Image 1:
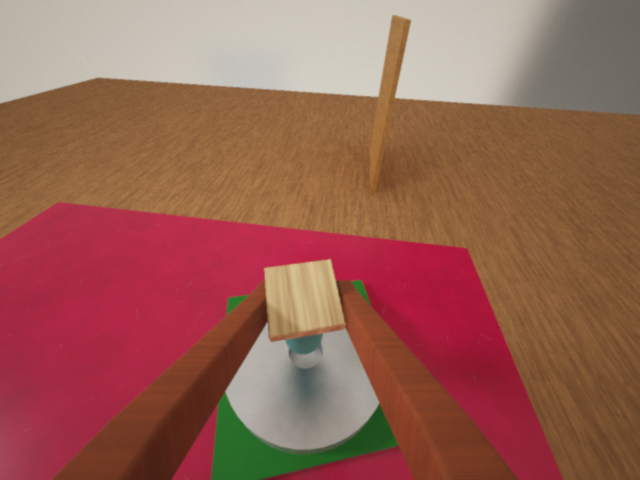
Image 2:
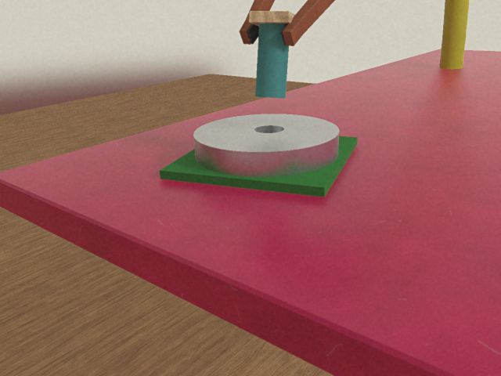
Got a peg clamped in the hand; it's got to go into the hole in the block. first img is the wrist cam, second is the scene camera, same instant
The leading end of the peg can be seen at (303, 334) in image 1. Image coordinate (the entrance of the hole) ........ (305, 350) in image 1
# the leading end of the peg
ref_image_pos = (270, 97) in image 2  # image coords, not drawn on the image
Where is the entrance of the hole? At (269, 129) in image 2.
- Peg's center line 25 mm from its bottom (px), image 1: (303, 323)
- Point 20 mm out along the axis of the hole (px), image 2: (268, 107)
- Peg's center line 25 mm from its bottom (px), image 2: (272, 68)
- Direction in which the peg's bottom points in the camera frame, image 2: [-0.06, 0.98, 0.19]
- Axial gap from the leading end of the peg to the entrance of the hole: 2.84 cm
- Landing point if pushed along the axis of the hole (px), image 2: (270, 129)
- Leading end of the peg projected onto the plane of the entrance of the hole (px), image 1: (304, 351)
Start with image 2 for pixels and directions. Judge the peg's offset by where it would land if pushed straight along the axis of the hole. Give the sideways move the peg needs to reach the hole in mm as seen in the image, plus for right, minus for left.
-1.5 mm
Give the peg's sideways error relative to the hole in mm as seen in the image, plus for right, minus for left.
+1.5 mm
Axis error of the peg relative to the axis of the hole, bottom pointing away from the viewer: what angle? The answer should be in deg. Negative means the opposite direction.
-11
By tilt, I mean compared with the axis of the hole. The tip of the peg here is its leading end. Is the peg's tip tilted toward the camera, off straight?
Yes.
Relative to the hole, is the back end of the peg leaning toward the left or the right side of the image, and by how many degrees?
Toward the right side, 5 degrees
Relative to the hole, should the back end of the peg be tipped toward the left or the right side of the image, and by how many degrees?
Toward the left side, 5 degrees
